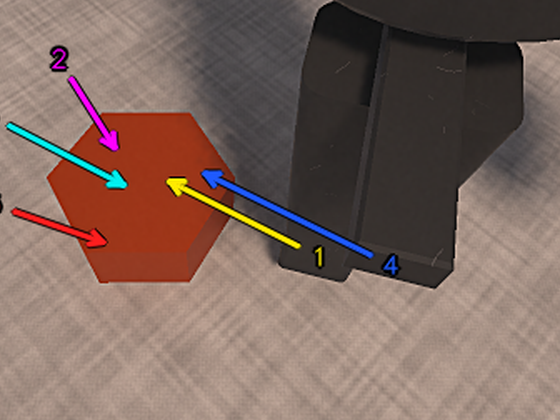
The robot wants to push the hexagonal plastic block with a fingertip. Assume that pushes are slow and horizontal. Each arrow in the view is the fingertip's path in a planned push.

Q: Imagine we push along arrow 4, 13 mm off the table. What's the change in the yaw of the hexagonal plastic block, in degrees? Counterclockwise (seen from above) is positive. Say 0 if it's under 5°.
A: 19
